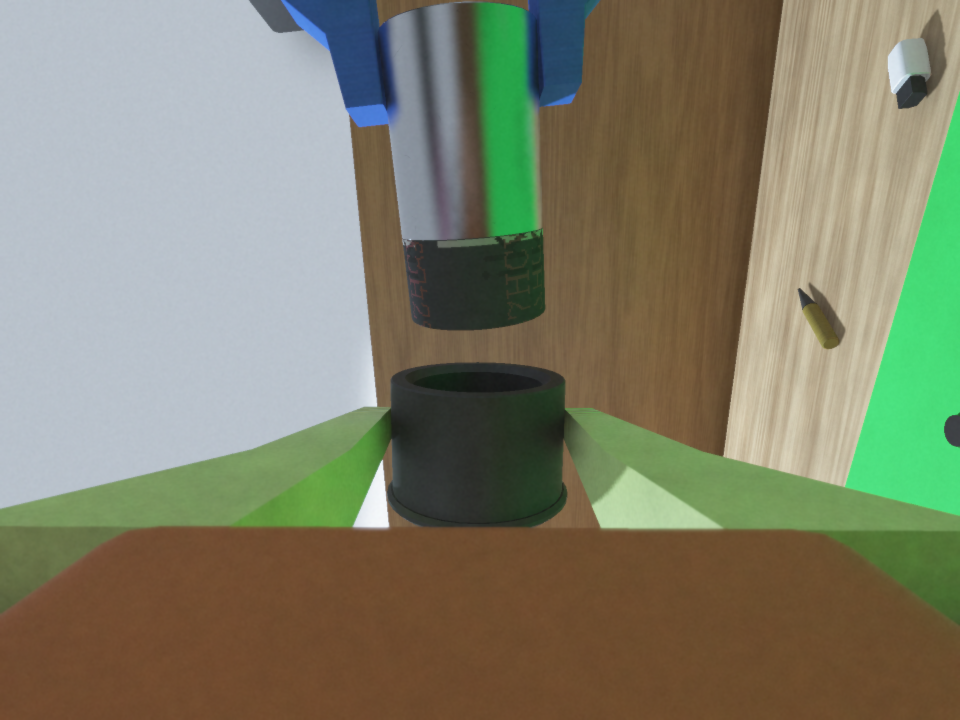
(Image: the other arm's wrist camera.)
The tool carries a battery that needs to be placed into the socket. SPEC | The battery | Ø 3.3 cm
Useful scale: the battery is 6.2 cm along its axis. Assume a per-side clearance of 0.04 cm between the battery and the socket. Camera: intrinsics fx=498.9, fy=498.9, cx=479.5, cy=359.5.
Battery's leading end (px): (478, 313)
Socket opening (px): (478, 376)
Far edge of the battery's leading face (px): (477, 299)
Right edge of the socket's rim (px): (542, 376)
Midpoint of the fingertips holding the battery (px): (464, 105)
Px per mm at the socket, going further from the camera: 0.7
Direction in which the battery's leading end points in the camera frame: [0.07, 0.94, 0.33]
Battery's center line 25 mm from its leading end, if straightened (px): (479, 208)
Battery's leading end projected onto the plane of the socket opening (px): (478, 379)
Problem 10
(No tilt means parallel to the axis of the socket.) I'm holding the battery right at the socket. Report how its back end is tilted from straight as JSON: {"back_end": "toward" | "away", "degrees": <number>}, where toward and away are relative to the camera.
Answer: {"back_end": "toward", "degrees": 10}
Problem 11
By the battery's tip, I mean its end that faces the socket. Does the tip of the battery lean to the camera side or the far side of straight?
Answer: It leans to the far side, by 10°.
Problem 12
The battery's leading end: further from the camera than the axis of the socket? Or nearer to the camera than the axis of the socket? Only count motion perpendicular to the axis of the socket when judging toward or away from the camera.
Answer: Nearer
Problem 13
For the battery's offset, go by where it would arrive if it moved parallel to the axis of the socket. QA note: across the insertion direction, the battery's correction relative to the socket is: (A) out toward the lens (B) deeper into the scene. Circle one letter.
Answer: B
